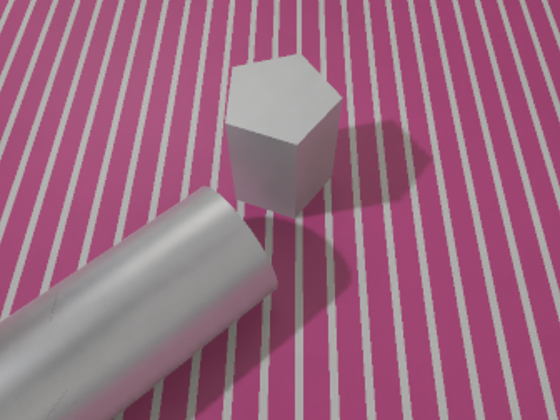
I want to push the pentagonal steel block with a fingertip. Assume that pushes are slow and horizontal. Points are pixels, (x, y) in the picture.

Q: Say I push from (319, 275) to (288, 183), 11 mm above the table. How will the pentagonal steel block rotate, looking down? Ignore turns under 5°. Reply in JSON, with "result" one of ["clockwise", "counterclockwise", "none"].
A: {"result": "none"}
